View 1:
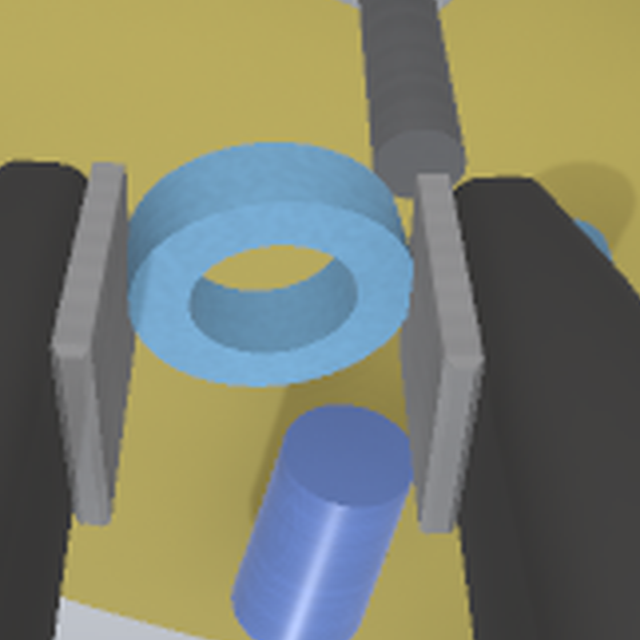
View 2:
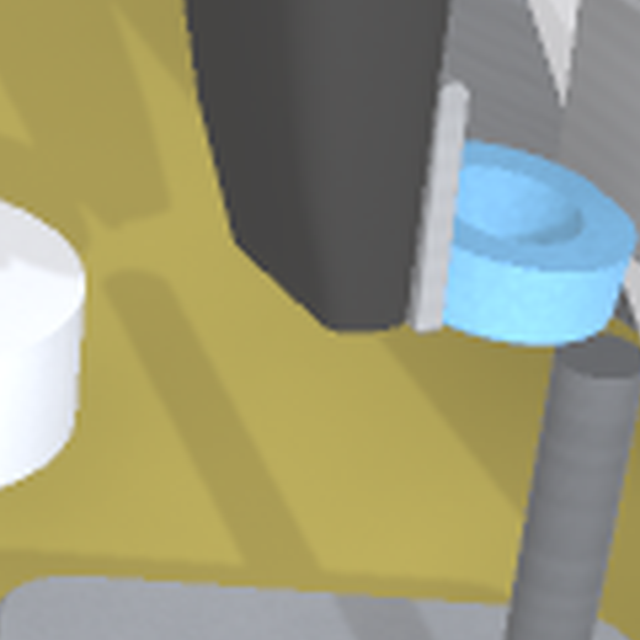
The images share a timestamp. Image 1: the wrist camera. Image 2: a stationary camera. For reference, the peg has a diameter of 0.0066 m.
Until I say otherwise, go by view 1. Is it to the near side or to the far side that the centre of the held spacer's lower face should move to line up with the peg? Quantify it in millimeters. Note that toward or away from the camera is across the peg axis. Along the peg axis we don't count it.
1 mm to the far side

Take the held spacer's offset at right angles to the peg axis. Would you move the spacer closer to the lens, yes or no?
No

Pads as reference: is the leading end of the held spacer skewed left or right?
left

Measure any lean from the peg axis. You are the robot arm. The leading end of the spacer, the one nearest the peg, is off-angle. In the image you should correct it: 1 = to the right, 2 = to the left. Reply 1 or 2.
1

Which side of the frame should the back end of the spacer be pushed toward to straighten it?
Left

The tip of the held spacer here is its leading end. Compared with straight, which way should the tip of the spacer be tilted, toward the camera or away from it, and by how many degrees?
Away from the camera, 3°

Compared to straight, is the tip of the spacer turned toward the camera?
Yes
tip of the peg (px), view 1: (419, 165)
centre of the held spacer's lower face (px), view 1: (263, 238)
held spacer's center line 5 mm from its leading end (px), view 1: (272, 294)
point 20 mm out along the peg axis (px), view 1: (449, 377)
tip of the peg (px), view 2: (600, 355)
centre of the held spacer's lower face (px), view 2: (486, 278)
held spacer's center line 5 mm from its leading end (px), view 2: (506, 212)
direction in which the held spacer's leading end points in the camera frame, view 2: [-0.23, 0.75, 0.62]
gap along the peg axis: 8 mm
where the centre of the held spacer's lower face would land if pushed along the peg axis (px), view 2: (470, 379)
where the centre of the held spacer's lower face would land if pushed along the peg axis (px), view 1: (265, 163)
